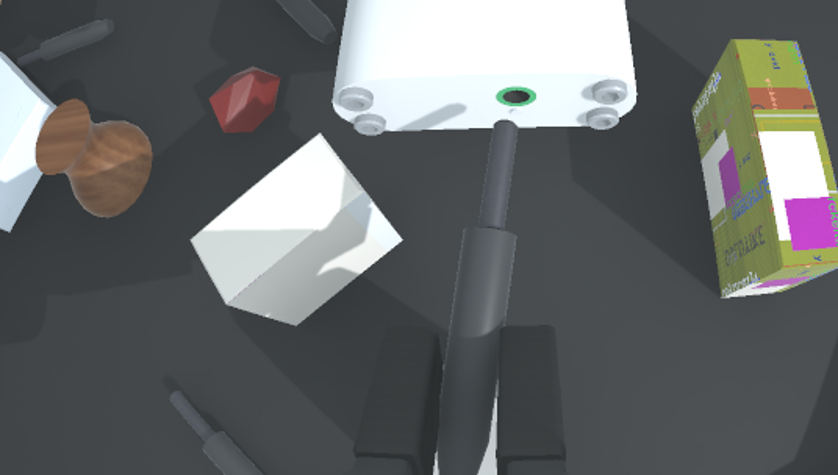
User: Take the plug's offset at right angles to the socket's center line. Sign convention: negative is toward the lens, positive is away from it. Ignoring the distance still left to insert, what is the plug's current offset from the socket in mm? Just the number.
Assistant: -4
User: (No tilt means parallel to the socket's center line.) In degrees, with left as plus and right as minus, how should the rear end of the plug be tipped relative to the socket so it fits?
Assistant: -8°
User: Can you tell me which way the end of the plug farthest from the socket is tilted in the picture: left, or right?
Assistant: Left
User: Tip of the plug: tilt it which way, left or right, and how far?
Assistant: 8° to the left
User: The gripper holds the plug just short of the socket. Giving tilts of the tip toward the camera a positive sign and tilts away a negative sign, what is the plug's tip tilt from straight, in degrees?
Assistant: +5°
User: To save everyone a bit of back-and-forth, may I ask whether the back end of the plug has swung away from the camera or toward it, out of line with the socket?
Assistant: Away
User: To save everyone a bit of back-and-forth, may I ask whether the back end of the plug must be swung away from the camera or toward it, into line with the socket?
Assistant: Toward
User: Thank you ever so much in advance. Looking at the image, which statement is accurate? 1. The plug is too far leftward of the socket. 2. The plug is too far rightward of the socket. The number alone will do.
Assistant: 1
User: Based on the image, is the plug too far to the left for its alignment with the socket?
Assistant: Yes
